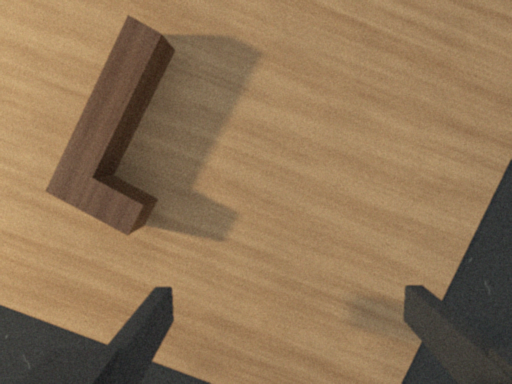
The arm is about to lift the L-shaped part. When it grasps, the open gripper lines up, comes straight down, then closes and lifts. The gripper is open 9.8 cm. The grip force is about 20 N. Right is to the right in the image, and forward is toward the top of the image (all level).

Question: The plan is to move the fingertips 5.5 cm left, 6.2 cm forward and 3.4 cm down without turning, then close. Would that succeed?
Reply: No.

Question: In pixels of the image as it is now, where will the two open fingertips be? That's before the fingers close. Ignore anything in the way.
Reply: (85, 158) and (272, 155)

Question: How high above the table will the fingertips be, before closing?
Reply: 0.6 cm
